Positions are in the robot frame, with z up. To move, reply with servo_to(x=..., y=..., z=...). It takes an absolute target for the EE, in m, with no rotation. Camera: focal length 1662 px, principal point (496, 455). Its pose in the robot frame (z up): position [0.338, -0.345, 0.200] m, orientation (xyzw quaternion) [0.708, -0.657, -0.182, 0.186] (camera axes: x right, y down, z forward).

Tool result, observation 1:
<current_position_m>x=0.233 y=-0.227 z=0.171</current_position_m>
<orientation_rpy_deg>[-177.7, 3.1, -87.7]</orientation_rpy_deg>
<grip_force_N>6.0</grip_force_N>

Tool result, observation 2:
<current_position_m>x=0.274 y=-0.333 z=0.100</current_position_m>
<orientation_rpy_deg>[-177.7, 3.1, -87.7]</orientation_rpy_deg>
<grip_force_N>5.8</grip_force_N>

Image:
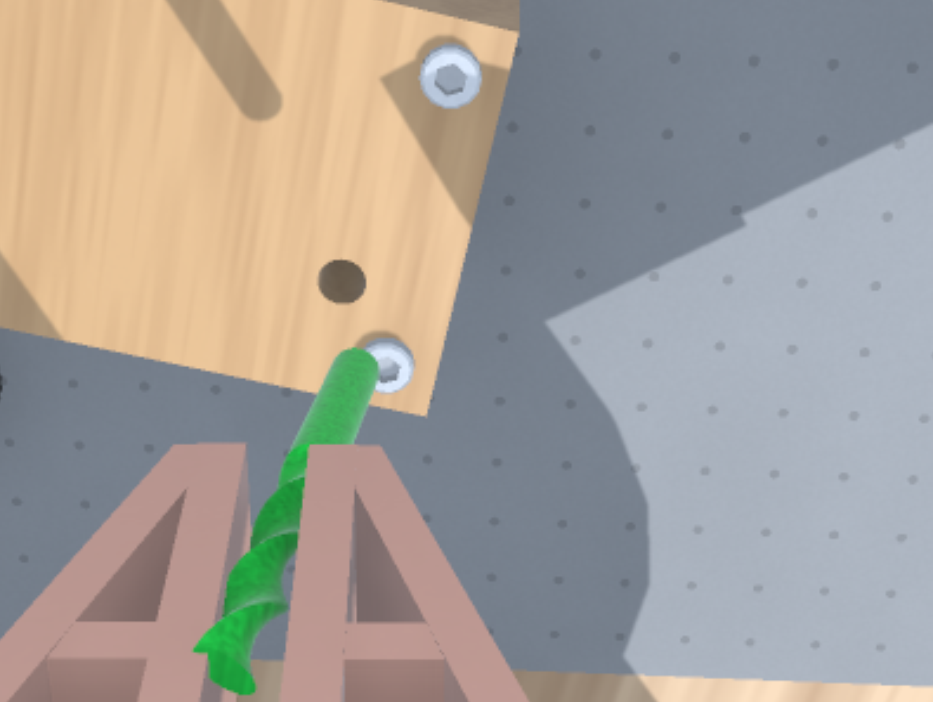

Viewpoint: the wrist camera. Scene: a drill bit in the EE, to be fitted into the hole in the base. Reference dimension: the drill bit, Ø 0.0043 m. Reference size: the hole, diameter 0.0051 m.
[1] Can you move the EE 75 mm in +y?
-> servo_to(x=0.274, y=-0.258, z=0.100)
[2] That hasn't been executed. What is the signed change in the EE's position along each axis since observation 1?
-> x=0.041 y=-0.106 z=-0.071
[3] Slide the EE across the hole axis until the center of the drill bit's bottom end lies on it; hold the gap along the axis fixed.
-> servo_to(x=0.271, y=-0.329, z=0.100)
